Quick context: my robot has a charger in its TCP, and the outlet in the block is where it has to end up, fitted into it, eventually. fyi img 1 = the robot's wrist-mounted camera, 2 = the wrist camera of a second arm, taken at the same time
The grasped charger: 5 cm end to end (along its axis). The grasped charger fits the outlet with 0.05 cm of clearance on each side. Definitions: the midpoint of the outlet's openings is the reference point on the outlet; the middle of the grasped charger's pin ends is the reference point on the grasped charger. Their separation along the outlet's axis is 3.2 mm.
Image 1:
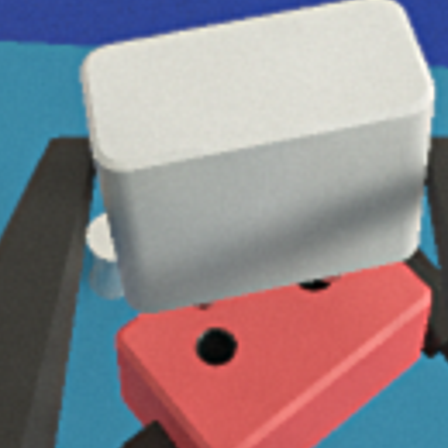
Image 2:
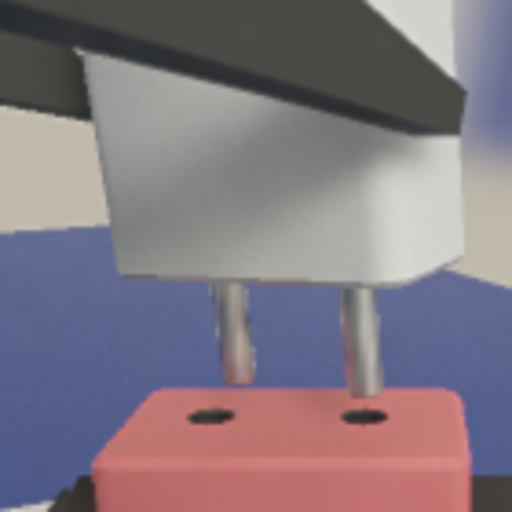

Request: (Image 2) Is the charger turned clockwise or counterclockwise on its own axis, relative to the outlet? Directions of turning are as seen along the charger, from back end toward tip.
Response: Clockwise
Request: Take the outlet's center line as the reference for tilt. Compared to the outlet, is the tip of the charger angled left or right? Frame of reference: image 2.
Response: Right.
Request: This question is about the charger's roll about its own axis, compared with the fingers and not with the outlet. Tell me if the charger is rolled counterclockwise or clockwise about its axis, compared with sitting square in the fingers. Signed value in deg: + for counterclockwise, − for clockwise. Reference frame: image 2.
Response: +12
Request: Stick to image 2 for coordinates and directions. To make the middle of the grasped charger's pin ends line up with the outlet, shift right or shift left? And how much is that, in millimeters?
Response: Left, 1.7 mm
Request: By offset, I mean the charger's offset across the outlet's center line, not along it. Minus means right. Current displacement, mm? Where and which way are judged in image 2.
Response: -1.7 mm
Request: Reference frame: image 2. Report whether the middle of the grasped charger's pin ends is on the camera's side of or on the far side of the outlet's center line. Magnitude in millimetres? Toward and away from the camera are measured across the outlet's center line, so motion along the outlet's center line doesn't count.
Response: Far side, 1.4 mm
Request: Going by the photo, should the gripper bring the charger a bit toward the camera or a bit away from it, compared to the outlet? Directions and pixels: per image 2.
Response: A bit toward the camera, 1.4 mm.
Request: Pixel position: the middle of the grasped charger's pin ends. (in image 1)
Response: x=267, y=284
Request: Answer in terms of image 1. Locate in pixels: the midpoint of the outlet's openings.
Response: x=266, y=309
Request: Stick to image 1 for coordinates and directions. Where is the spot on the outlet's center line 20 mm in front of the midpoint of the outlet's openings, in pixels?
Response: x=269, y=232
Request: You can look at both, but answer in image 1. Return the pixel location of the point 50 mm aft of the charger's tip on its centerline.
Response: x=254, y=76
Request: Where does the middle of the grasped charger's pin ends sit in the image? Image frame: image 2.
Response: x=300, y=388
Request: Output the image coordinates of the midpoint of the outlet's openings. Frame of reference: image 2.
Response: x=287, y=416
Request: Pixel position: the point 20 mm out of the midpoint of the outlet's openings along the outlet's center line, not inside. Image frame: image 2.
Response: x=281, y=256
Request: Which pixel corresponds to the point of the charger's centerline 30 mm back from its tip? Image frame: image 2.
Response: x=273, y=142
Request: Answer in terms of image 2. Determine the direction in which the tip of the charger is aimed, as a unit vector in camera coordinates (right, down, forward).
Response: [0.07, 0.96, 0.28]
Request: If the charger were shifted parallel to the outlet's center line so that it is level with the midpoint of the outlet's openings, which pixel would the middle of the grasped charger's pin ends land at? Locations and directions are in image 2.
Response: x=301, y=412
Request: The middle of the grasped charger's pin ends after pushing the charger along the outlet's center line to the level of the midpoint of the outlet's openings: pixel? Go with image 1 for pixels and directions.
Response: x=266, y=296
